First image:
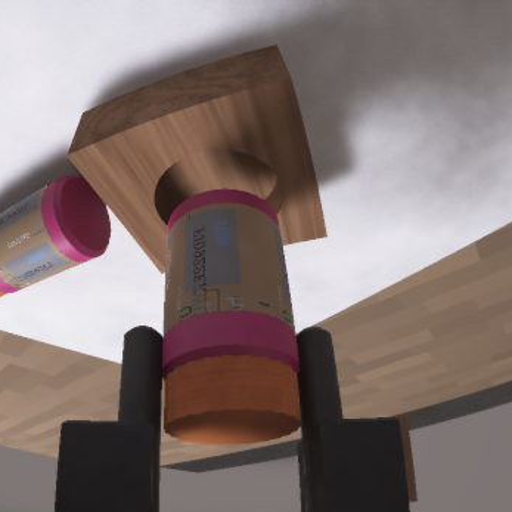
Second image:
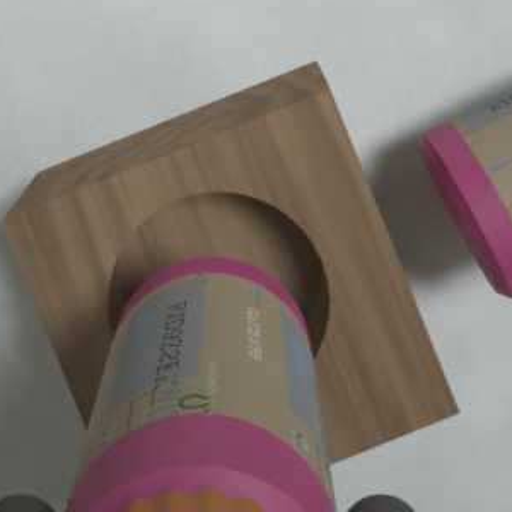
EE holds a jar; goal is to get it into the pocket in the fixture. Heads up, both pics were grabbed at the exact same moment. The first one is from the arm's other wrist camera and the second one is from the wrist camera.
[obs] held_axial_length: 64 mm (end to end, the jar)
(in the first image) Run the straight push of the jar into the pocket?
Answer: Yes. It's lined up and straight, so guide it straight in.
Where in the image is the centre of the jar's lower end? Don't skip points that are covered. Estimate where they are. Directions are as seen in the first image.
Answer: [223, 225]
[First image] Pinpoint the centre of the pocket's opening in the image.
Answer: [218, 200]
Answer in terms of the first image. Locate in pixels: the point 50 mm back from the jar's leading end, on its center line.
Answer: [230, 374]
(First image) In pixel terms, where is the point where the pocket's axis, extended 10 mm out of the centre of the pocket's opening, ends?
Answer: [220, 222]
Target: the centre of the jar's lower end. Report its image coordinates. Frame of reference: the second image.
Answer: [212, 348]
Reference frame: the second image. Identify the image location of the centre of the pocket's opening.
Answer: [218, 302]
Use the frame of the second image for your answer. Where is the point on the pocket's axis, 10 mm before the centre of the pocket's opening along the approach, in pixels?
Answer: [217, 332]
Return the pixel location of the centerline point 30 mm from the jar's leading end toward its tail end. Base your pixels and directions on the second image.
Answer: [204, 479]
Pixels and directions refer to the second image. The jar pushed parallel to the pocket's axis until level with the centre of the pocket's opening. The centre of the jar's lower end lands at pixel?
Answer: [214, 309]
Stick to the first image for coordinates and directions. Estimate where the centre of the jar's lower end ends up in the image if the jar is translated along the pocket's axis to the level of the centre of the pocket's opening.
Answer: [221, 198]
